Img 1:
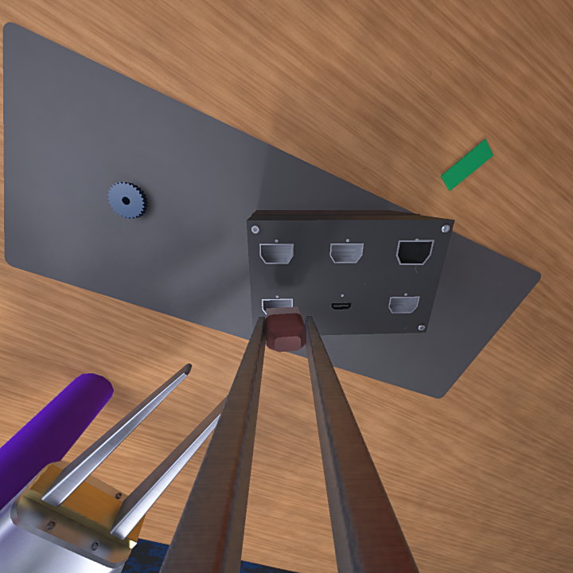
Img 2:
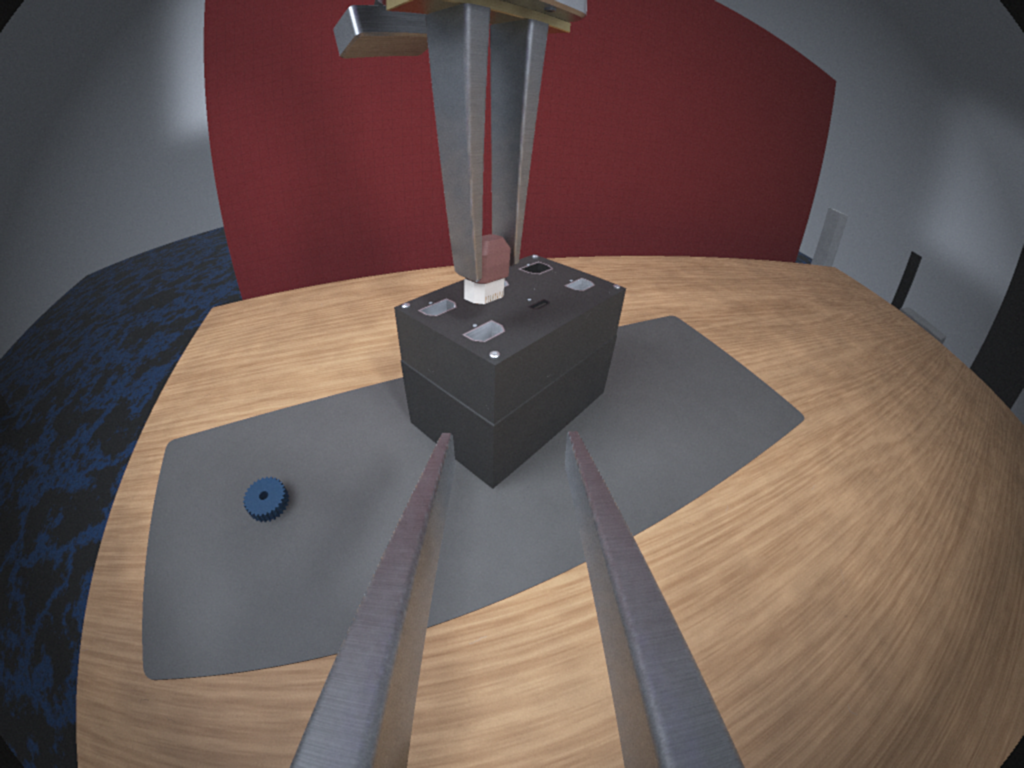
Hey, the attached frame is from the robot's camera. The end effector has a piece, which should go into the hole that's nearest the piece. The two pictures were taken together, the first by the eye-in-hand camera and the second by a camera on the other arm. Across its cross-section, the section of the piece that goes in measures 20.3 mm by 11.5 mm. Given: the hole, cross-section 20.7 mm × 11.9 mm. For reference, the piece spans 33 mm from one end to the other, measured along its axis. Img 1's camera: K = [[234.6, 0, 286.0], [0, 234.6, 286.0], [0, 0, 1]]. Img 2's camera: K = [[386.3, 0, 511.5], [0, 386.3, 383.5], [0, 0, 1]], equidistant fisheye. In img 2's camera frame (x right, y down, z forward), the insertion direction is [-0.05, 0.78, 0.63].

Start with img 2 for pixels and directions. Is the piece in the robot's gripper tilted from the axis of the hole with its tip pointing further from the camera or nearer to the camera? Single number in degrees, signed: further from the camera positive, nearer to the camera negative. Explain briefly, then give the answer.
Tip at (485, 297)
30 mm back along its center line: (488, 242)
If it were straight, that would be at (486, 243)
The difference has a component of 0.9 px further from the camera
At about 0.61 px/mm, that's 0.9 / 0.61 = 1.5 mm
Its tail end leans asin(1.5 / 30) = 3° that way, so its tip points nearer to the camera
=> -3

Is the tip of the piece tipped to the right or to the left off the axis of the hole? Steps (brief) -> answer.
Tip at (485, 297)
30 mm back along its center line: (488, 242)
If it were straight, that would be at (486, 243)
The difference has a component of 2.0 px to the right
At about 2.04 px/mm, that's 2.0 / 2.04 = 1.0 mm
Its tail end leans asin(1.0 / 30) = 2° that way, so its tip points to the left
=> Left

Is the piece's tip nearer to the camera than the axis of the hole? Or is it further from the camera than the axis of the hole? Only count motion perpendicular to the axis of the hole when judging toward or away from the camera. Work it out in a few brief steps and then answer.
Img 2: tip at (485, 297), hole at (486, 331)
Img 1: tip at (282, 315), hole at (277, 307)
Let g be the gap along the axis, d the offset away from img 2's camera, and s the offset to the right in img 2
s ≈ -0.3 mm
In img 2 it looks 18.2 mm out along the axis: 0.86 g + 0.52 d = 18.2
In img 1 it looks 5.2 mm out along the axis: 0.45 g - 0.62 d + 0.64 s = 5.2
Solving: g = 18.4 mm, d = 4.6 mm
=> Further

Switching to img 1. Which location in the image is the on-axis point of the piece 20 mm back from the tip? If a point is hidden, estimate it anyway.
(285, 331)

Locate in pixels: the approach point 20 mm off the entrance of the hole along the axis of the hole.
(277, 321)

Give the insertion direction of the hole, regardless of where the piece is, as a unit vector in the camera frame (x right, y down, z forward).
[-0.05, -0.36, 0.93]

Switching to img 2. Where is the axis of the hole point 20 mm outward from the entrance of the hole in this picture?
(486, 298)

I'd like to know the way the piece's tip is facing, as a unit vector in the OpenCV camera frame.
[-0.08, 0.81, 0.58]

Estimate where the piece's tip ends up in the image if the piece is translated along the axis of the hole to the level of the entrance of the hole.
(485, 327)

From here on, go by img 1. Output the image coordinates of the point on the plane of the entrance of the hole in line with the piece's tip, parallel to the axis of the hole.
(281, 303)

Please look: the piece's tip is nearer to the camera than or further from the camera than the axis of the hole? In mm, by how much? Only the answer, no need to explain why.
Nearer, 3.3 mm

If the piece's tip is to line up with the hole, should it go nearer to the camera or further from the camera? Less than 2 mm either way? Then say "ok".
Further
